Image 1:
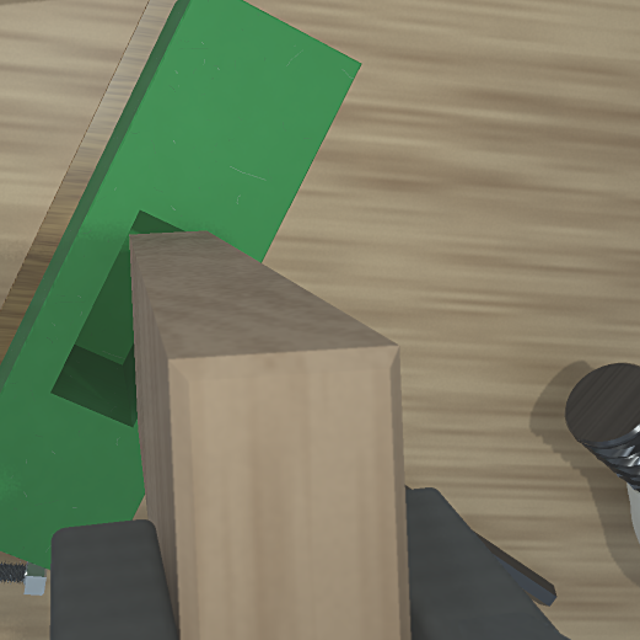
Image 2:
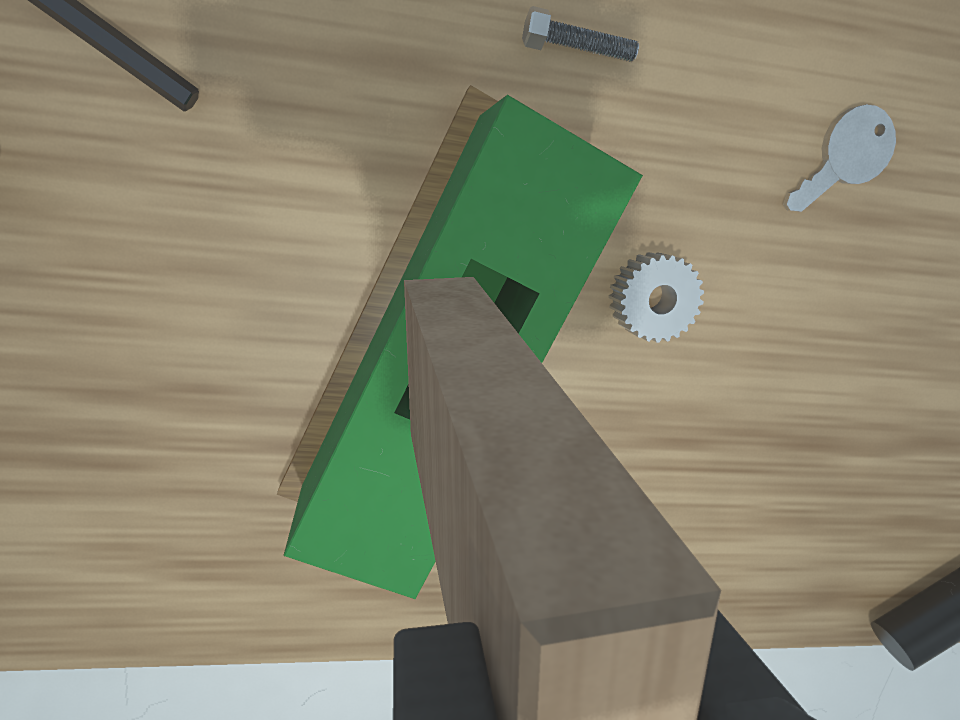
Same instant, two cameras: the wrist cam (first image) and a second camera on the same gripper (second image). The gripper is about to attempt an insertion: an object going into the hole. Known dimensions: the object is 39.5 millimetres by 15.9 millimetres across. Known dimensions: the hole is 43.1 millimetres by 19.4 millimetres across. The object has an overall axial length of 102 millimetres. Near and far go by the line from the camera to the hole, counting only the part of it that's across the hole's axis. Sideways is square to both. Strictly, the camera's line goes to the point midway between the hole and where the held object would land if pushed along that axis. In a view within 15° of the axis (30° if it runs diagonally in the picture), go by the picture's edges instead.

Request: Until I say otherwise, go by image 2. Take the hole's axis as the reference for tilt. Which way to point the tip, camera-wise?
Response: Away from the camera.
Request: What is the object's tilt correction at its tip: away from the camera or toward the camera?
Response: The tip needs 7° away from the camera.
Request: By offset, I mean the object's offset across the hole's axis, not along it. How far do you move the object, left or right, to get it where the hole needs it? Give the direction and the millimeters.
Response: 6.2 mm right
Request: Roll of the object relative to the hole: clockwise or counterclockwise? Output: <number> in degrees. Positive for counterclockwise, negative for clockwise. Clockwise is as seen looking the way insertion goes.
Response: +28
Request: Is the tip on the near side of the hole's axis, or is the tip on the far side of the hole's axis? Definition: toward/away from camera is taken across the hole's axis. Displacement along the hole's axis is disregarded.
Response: near side
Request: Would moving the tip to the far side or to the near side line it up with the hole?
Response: far side
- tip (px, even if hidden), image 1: [171, 328]
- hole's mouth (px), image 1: [136, 320]
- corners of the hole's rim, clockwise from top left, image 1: [139, 209], [222, 248], [133, 427], [50, 392]
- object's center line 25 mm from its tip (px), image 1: [184, 359]
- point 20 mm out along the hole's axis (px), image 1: [145, 354]
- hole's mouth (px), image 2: [466, 353]
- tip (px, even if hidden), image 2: [440, 357]
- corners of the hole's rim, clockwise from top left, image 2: [470, 258], [539, 293], [462, 441], [393, 413]
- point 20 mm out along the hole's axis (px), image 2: [479, 377]
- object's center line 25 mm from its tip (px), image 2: [457, 402]
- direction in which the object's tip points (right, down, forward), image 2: [-0.20, -0.36, 0.91]
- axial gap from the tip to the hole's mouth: 4.4 mm
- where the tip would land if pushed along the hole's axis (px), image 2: [438, 352]
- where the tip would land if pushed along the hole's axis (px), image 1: [169, 321]
